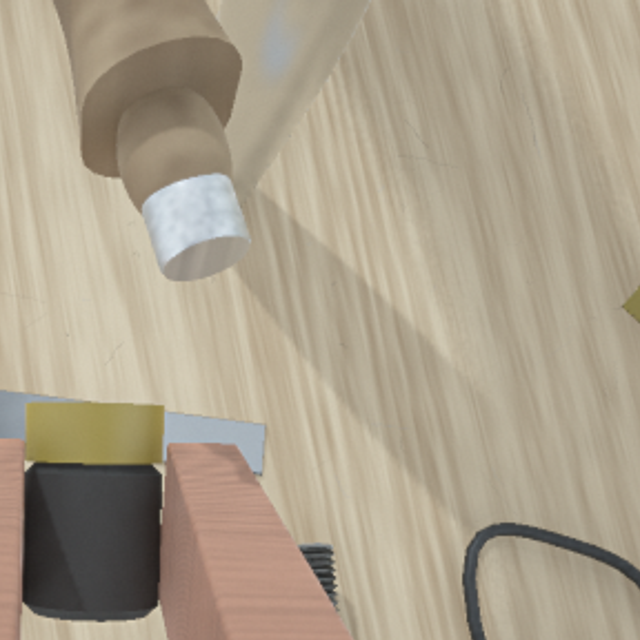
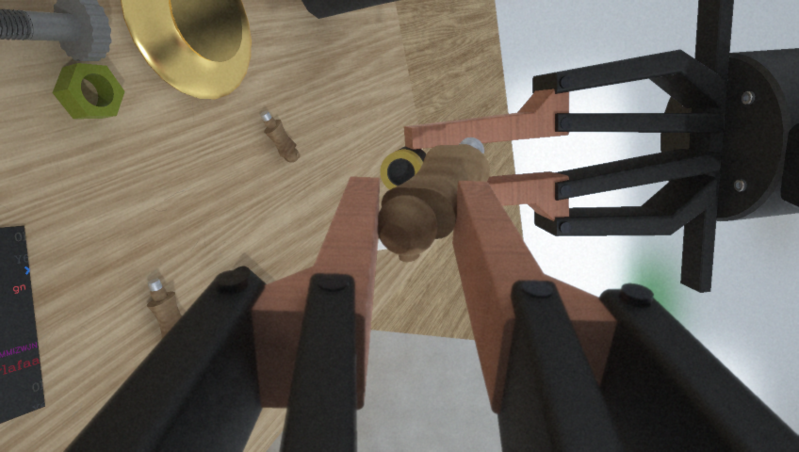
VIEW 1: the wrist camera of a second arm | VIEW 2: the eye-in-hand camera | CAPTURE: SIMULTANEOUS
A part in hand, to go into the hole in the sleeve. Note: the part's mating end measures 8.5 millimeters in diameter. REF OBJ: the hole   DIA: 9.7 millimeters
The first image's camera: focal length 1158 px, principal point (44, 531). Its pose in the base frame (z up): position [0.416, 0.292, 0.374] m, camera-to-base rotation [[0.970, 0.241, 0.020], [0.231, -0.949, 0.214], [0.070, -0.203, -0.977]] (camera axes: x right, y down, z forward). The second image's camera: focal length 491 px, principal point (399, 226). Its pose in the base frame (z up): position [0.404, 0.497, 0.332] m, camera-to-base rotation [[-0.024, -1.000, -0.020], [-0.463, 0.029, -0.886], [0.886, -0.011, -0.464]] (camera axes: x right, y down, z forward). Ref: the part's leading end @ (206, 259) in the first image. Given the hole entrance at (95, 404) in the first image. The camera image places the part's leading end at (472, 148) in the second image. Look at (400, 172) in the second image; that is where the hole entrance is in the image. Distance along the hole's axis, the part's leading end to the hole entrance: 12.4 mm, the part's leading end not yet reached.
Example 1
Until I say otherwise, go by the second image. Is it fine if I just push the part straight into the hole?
No. Tilt the part's back end 16° to the right and 17° toward the top of the picture, pivoting on its tip. Shift the part 26.2 mm to the left and 10.3 mm toward the bottom of the picture. Then push it straight in.
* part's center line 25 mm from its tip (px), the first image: (130, 26)
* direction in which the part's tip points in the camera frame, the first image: [0.26, 0.94, -0.22]
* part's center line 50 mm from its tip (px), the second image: (408, 223)
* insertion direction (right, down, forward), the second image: [0.18, -0.24, 0.95]
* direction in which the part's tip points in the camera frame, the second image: [0.43, -0.50, 0.75]
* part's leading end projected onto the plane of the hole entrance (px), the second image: (473, 145)
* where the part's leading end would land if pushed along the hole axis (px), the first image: (201, 397)
